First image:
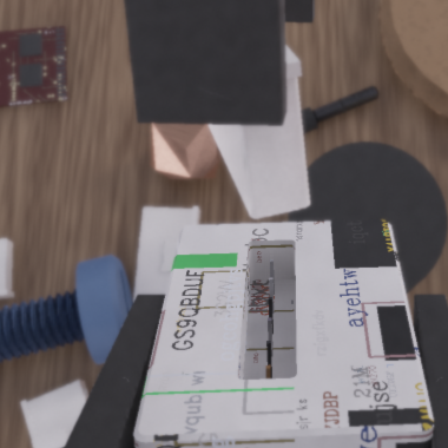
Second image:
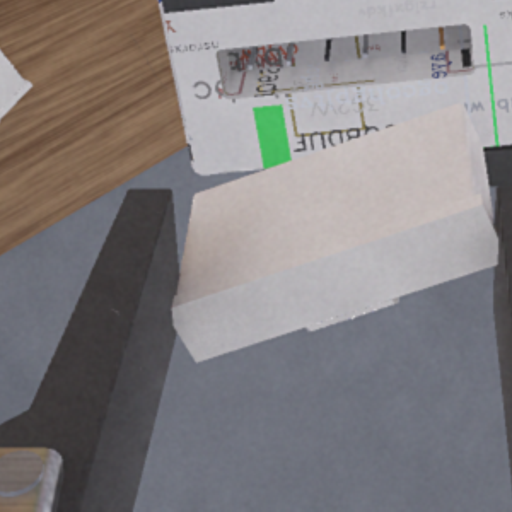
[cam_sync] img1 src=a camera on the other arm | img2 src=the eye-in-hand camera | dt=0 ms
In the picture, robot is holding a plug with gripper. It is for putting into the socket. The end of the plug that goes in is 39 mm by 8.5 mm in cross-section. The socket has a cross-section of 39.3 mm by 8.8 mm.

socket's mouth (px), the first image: [269, 300]
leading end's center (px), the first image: [250, 155]
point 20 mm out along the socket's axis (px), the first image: [266, 195]
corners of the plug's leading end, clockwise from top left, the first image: [203, 115], [250, 105], [311, 207], [251, 221]
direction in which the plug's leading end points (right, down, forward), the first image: [0.07, 0.92, 0.39]
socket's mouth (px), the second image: [345, 62]
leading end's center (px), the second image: [337, 171]
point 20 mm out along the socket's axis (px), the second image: [339, 130]
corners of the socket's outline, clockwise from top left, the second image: [214, 50], [470, 23], [475, 74], [224, 100]
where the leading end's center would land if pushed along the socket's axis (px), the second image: [345, 74]
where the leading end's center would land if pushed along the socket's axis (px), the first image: [256, 300]

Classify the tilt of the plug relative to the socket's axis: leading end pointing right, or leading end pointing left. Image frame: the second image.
left

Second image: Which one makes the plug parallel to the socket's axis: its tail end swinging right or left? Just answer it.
left

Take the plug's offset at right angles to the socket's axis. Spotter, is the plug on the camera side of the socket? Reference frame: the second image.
No

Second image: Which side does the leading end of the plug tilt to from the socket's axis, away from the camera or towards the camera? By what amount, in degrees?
4° towards

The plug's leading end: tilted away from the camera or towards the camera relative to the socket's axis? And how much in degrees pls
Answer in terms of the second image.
4° towards

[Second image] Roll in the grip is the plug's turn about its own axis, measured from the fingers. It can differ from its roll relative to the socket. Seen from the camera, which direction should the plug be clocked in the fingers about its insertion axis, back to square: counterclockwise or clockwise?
clockwise

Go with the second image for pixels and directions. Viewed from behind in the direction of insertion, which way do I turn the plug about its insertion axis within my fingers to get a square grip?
Clockwise

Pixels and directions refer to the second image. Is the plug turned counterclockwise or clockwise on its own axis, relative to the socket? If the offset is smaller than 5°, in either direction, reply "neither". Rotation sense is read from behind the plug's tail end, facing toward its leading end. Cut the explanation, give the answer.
counterclockwise

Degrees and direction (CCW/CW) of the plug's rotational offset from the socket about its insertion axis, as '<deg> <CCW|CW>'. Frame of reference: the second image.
15 CCW

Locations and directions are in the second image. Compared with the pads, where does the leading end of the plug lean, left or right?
left
